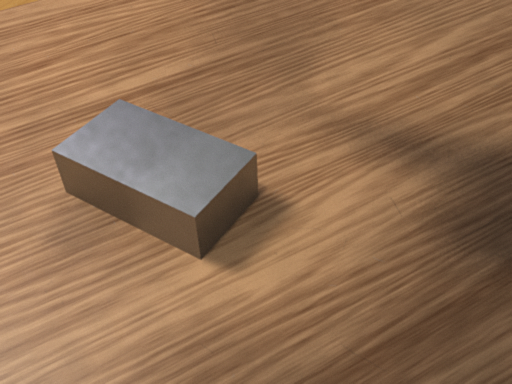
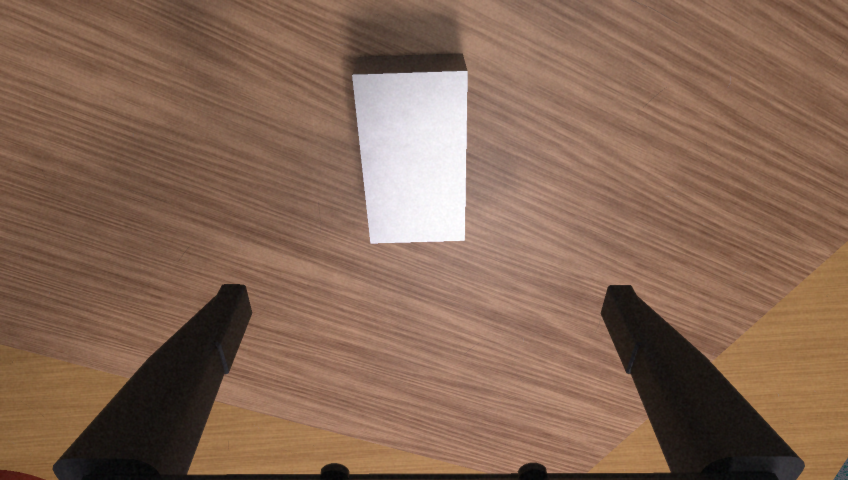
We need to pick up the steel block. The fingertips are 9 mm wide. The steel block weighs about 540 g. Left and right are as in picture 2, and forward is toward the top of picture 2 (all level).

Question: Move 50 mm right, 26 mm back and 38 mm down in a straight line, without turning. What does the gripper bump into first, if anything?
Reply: Nothing
